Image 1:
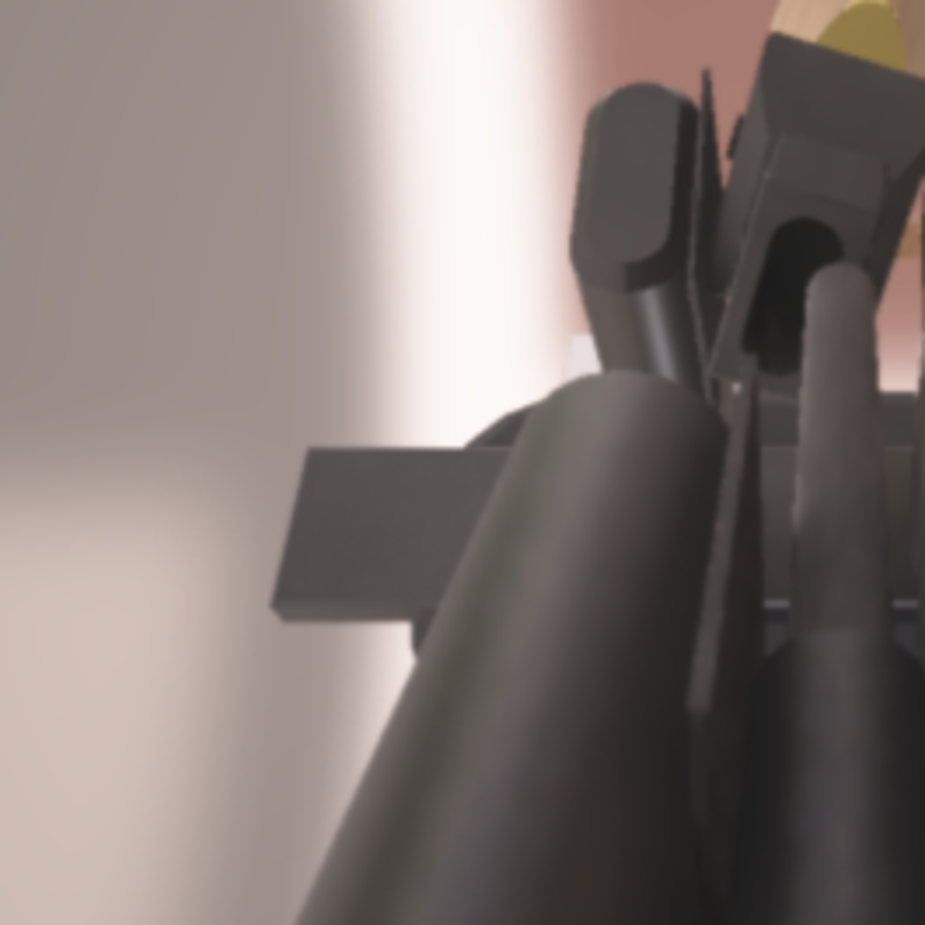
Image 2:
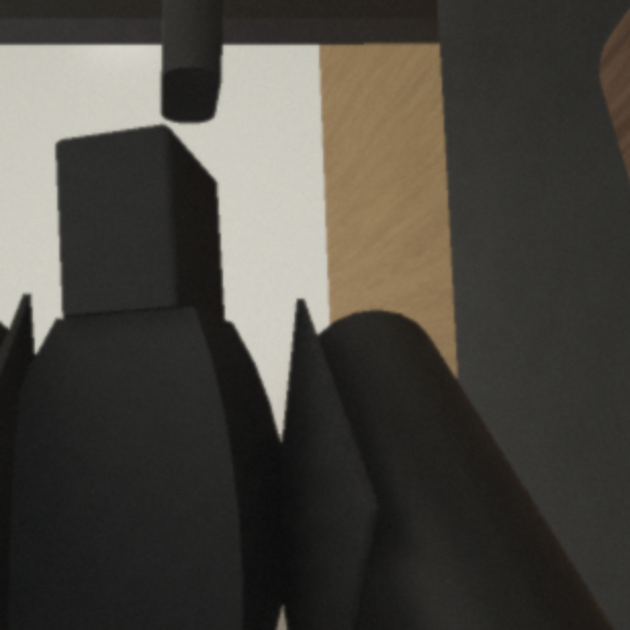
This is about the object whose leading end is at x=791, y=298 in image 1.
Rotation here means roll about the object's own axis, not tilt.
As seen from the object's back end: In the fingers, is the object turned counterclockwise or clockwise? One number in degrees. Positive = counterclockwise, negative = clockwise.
17
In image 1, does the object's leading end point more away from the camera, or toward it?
toward
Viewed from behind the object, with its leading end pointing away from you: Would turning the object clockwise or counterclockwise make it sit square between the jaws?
clockwise
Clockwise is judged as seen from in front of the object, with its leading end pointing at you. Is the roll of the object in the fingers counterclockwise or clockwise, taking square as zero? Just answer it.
clockwise
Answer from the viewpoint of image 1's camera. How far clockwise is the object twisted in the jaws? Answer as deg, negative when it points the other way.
17
